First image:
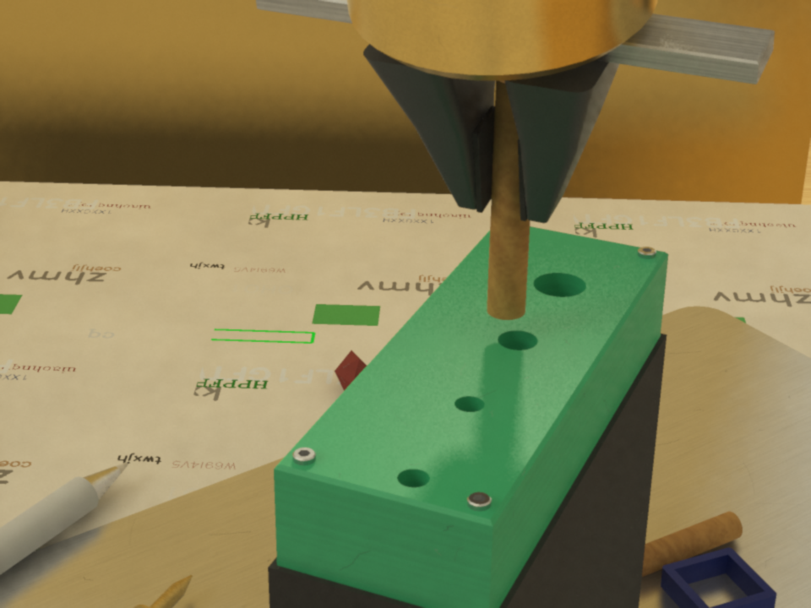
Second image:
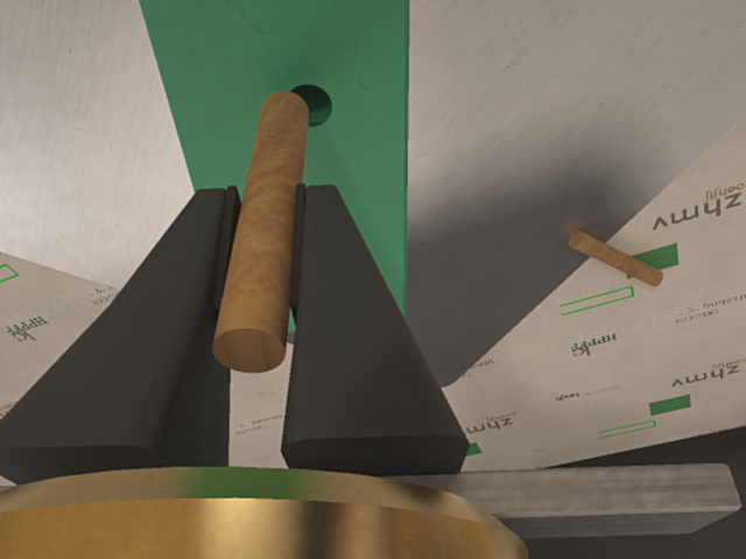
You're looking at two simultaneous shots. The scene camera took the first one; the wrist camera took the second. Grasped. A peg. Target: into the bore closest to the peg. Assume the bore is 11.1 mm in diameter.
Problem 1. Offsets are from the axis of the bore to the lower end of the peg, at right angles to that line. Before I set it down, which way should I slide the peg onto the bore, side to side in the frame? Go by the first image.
Right

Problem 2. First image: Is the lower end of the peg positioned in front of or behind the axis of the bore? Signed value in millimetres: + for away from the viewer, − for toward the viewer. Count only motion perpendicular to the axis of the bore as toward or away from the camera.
4

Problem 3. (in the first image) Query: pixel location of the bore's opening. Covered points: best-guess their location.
[517, 340]

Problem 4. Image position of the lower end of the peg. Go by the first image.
[506, 310]

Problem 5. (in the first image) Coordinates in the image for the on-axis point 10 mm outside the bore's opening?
[519, 308]

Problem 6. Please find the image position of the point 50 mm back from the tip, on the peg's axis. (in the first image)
[514, 141]

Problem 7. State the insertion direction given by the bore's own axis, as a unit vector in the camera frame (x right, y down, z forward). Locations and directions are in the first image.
[-0.01, 0.88, 0.47]

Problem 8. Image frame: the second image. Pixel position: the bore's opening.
[308, 106]

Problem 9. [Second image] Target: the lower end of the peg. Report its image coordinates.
[285, 112]

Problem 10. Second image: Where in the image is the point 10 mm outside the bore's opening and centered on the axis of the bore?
[306, 129]

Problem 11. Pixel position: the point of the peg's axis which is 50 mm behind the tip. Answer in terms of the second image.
[261, 268]

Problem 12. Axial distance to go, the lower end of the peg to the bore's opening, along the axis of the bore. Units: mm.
7 mm

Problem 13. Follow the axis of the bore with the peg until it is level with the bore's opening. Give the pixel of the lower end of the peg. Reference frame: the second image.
[287, 97]

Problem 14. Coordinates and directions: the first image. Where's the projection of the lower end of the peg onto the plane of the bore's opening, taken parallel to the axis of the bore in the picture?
[505, 332]

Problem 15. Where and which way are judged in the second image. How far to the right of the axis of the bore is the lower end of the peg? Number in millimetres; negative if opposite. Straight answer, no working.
-5

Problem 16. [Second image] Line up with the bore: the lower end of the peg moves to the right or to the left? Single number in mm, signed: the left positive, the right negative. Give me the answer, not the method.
-5

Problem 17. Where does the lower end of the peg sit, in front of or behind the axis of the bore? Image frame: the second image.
in front
